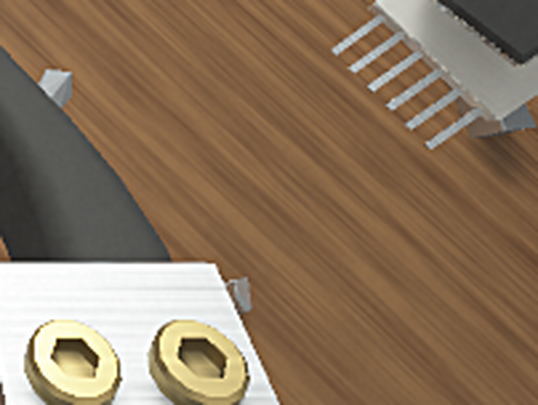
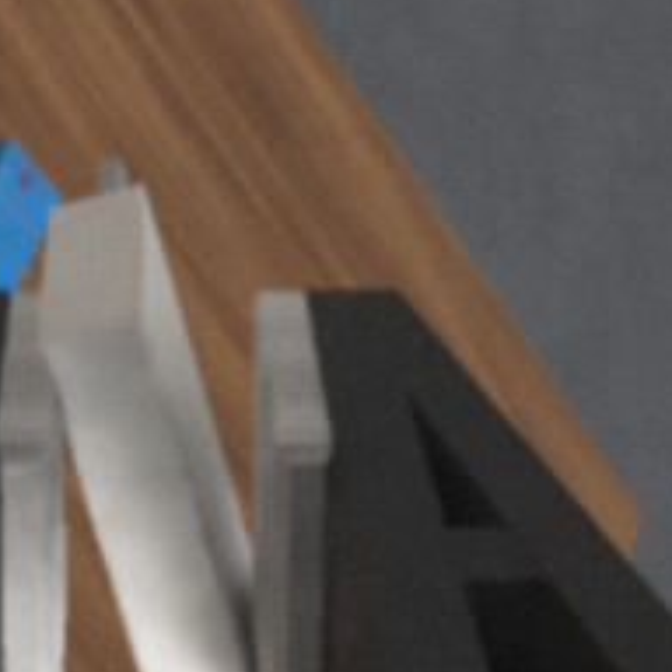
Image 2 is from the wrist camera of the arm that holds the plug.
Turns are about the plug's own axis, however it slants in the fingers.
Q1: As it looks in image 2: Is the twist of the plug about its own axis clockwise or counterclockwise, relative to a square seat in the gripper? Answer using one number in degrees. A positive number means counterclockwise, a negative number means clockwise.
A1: +15.8
